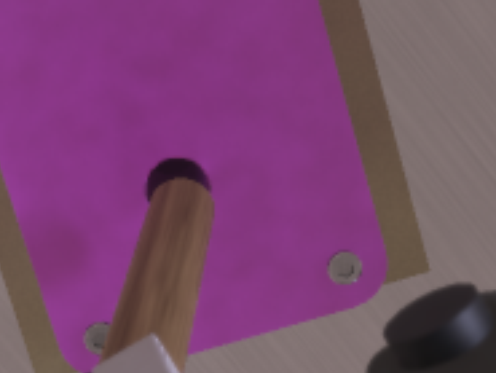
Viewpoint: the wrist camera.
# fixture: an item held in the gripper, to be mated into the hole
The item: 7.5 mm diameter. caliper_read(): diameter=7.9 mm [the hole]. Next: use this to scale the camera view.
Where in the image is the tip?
[182, 208]
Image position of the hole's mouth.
[177, 189]
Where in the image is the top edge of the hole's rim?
[177, 158]
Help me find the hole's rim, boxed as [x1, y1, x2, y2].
[145, 158, 208, 220]
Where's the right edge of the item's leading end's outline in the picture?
[214, 210]
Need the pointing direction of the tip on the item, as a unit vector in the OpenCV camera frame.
[0.15, -0.39, 0.91]
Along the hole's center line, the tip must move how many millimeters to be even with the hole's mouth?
Can't tell exactly from nearly end-on: about 6 to 22 mm. A side view would settle it.
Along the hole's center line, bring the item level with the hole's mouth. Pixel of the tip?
[178, 189]
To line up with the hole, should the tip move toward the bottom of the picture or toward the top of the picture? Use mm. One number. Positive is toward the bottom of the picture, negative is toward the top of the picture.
0
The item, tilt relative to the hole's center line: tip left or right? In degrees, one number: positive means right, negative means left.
7.8
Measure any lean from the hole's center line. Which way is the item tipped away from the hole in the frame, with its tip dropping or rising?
rising
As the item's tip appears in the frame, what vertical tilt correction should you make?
Tip tilted down
